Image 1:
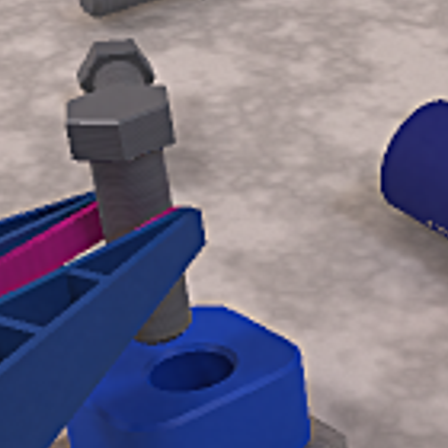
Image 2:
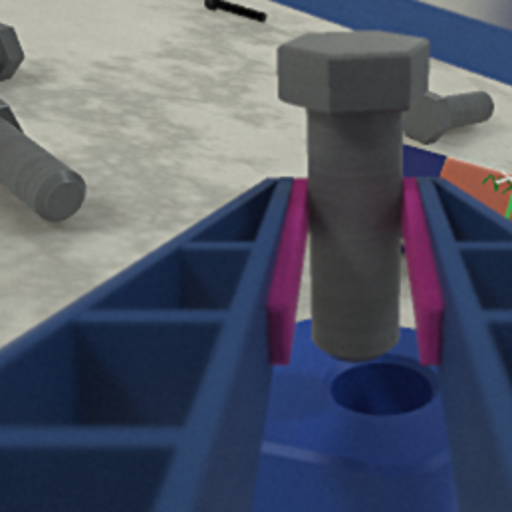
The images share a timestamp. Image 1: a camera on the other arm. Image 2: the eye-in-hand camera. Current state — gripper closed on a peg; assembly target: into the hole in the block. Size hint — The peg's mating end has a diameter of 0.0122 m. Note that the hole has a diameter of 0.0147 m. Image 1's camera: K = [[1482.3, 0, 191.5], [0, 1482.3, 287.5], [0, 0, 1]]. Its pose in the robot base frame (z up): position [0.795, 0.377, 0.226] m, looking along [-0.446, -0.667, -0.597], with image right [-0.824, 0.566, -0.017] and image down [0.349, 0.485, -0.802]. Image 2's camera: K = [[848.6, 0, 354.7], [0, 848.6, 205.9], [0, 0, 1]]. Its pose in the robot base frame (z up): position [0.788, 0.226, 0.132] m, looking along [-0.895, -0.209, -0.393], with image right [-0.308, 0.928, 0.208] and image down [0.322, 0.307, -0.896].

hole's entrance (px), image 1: [190, 366]
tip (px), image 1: [159, 332]
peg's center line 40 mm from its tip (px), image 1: [118, 114]
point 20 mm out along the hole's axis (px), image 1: [173, 263]
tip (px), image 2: [355, 347]
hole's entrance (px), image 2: [381, 382]
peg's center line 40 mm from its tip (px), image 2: [354, 59]
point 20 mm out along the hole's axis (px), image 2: [382, 254]
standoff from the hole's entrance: 7 mm
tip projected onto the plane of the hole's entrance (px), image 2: [355, 391]
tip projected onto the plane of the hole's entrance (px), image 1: [165, 368]
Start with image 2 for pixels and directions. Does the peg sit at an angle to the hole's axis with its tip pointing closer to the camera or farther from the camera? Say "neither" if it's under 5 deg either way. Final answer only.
neither
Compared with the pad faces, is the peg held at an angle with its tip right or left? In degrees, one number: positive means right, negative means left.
0
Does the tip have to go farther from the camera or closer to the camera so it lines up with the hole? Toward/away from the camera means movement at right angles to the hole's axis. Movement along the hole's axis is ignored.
farther
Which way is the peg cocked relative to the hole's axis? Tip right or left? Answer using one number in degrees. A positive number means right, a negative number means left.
0
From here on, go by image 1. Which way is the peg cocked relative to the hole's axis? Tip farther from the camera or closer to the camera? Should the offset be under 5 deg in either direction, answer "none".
none
